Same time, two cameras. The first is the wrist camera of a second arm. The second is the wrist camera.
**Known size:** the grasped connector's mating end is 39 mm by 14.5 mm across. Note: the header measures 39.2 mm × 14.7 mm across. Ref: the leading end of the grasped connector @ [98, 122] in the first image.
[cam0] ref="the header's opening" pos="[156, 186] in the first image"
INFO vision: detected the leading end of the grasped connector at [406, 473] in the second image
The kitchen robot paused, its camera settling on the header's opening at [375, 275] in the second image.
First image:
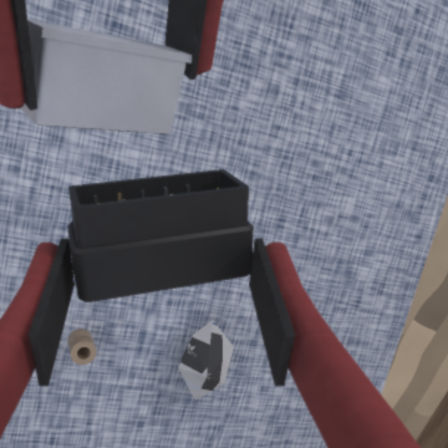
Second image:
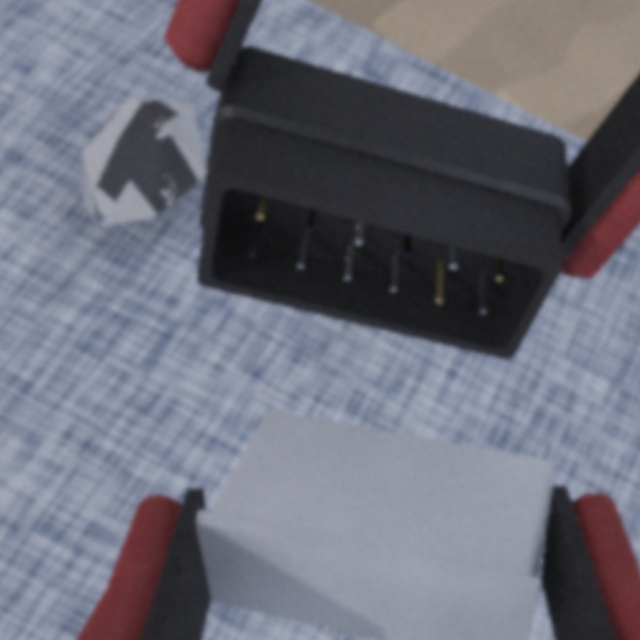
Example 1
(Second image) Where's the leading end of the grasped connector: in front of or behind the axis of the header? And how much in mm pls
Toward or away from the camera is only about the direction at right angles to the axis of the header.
22.2 mm behind
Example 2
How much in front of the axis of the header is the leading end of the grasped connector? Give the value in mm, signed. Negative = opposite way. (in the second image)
-22.2
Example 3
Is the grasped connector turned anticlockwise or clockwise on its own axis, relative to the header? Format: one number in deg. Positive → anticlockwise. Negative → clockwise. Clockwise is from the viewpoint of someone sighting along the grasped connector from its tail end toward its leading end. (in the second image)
17
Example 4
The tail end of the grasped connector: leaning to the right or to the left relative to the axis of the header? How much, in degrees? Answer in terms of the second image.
12° left
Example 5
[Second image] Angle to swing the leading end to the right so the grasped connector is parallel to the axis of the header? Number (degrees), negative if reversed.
-12
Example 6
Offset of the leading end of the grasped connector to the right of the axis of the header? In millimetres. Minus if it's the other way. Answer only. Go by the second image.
6.2
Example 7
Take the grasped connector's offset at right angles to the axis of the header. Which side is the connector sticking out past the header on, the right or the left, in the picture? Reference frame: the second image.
right
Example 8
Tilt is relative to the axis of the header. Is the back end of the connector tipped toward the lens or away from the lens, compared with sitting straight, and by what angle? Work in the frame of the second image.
Toward the lens, 9°
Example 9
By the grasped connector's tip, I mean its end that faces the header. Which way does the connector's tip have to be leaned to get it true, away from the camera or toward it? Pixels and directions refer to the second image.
Toward
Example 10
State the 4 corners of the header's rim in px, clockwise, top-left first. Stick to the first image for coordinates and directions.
[74, 187], [220, 171], [242, 186], [80, 205]
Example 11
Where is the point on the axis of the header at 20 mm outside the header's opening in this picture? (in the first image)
[152, 103]
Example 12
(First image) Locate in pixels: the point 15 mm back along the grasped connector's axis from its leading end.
[107, 65]
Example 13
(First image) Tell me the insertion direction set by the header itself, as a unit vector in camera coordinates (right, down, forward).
[0.04, 0.92, 0.40]
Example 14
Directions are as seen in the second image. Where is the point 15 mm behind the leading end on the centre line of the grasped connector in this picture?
[376, 555]
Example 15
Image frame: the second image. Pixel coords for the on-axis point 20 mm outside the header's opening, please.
[362, 399]
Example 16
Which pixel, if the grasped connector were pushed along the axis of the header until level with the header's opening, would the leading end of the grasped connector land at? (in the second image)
[412, 397]
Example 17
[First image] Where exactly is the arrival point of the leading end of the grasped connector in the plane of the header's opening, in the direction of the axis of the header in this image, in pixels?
[103, 170]
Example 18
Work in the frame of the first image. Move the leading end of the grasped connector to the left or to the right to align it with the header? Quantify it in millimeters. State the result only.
13.8 mm right
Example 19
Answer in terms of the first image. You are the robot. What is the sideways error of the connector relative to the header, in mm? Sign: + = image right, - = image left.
-13.8 mm
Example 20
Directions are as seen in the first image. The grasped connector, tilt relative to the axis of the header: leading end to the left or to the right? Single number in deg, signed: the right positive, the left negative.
-14
